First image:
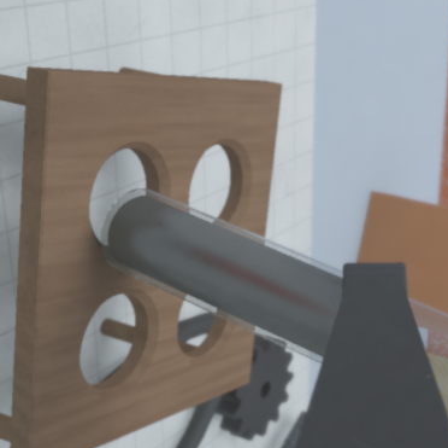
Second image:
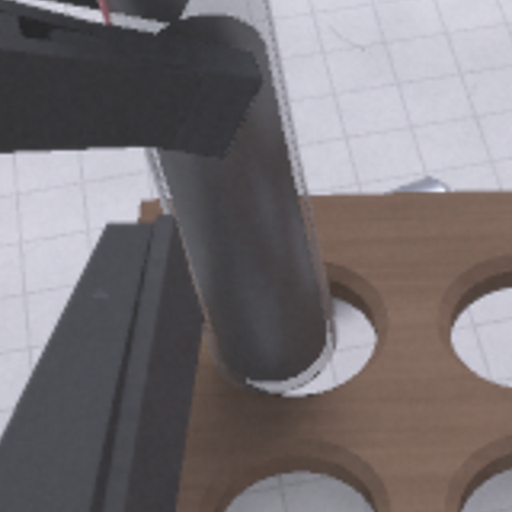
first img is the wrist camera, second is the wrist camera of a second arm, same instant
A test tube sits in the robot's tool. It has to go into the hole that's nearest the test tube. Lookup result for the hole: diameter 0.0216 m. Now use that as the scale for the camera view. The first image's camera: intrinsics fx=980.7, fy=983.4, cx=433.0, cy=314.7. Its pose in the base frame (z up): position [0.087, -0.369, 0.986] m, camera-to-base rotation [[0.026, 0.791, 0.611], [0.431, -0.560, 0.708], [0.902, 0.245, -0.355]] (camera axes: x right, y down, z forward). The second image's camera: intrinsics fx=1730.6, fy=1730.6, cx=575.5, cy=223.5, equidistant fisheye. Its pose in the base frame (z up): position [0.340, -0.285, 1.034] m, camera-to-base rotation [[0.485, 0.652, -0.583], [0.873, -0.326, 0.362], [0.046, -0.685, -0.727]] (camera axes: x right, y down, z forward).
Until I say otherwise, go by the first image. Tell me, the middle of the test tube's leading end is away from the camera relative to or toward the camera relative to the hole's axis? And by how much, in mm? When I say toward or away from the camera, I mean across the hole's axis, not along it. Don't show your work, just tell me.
Toward, 1.7 mm

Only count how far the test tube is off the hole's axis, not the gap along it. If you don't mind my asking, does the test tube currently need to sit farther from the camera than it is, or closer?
farther

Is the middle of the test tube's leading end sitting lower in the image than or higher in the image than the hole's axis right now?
Lower

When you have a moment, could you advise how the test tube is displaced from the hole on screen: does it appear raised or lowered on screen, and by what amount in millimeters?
Lowered, 5.5 mm

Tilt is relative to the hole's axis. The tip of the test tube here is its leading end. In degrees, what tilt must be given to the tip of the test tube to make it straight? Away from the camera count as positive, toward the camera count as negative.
-2°

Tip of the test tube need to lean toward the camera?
Yes

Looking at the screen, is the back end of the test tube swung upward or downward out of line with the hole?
downward

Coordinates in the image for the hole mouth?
(132, 200)

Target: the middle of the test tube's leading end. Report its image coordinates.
(129, 227)

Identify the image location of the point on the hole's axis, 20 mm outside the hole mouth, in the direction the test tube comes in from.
(210, 221)

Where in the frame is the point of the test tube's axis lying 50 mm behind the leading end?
(324, 313)

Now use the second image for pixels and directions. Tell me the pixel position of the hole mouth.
(299, 326)

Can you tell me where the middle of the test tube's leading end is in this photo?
(274, 342)

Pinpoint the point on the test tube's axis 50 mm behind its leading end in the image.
(210, 102)

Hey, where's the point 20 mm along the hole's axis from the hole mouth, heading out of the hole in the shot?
(288, 227)

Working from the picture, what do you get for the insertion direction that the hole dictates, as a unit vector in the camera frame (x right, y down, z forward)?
[-0.05, 0.68, 0.73]

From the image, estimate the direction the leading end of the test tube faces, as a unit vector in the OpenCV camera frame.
[0.01, 0.60, 0.80]

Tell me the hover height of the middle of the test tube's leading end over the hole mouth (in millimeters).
2.4 mm

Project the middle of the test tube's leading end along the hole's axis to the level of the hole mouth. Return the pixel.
(275, 354)

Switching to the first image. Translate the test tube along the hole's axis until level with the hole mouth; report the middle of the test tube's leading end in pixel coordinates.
(120, 225)

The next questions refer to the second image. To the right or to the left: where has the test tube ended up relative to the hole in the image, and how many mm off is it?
To the left, 3.7 mm
